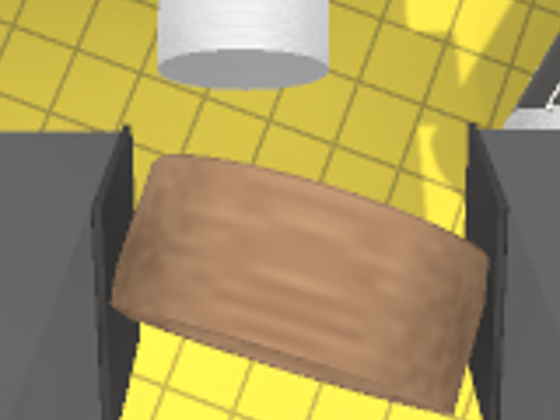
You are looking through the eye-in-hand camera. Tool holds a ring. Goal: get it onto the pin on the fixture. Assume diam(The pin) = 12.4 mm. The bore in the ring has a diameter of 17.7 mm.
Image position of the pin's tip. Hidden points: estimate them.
(243, 70)

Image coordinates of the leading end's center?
(323, 214)

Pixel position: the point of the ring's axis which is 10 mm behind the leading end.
(281, 350)

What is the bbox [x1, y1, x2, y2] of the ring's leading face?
[153, 152, 495, 270]

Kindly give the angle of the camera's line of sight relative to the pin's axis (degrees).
76°

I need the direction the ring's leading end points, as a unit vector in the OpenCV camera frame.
[0.29, -0.93, 0.24]

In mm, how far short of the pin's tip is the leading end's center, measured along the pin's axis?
10.4 mm

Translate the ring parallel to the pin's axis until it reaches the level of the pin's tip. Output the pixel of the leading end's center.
(321, 73)

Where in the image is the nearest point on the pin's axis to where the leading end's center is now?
(242, 213)

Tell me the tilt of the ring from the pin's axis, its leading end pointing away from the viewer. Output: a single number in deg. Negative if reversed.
1

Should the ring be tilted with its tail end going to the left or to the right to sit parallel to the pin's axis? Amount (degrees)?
right, 17°

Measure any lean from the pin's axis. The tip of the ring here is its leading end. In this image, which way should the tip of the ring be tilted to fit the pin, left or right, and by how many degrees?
Left, 17 degrees
